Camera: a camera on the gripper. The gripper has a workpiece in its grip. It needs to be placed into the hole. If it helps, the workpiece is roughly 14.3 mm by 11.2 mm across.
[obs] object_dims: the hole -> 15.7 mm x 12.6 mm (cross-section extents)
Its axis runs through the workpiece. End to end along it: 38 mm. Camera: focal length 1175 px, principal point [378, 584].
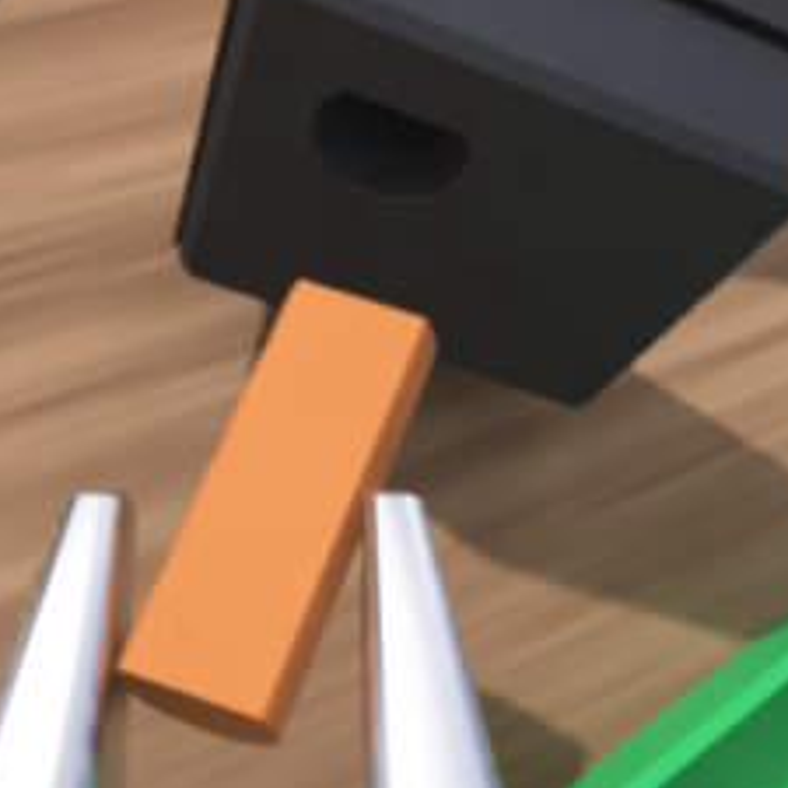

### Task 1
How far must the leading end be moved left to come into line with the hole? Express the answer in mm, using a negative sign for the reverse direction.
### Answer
1.5
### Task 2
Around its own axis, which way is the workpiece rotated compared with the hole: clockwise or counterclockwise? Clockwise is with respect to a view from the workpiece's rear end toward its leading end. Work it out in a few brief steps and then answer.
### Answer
Across its leading end, its midline runs from [289, 303] to [435, 349]
Matched to the hole, that would run from [291, 290] to [431, 360]
So it's rolled about 17° counterclockwise
Answer: counterclockwise
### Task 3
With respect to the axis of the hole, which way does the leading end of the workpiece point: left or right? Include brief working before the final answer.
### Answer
Leading end at [362, 326]
30 mm back along its center line: [236, 615]
If it were straight, that would be at [287, 634]
The difference has a component of 53.9 px left
At about 12.19 px/mm, that's 53.9 / 12.19 = 4.4 mm
Its rear end leans asin(4.4 / 30) = 8° that way, so its leading end points right
Answer: right
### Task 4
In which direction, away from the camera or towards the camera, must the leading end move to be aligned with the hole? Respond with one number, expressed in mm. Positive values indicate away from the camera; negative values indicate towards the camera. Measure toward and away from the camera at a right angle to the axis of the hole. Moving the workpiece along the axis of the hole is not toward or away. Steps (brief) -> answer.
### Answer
Leading end at [362, 326], hole at [389, 146]
Gap along the axis ≈ 22.0 mm
Pushed straight in, it lands at [408, 134]
Its miss has a component of 16.7 px towards the camera
Scale that way ≈ 6.93 px/mm
Offset = 16.7 / 6.93 = 2.4 mm
Answer: 2.4
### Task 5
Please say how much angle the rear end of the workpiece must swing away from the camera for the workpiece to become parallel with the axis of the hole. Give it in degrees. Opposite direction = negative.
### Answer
1
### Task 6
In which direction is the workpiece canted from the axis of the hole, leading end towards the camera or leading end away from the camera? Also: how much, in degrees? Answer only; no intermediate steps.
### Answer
away, 1 degree
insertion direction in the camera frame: [0.20, -0.92, 0.33]
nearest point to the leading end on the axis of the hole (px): [343, 335]
